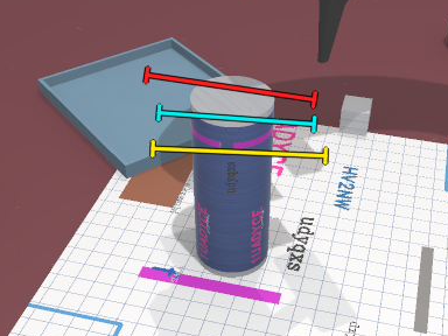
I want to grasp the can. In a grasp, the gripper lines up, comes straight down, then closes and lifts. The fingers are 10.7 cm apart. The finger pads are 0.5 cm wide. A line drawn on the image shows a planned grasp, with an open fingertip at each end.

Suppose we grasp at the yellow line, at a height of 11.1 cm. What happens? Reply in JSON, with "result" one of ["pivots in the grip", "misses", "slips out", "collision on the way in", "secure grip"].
{"result": "slips out"}
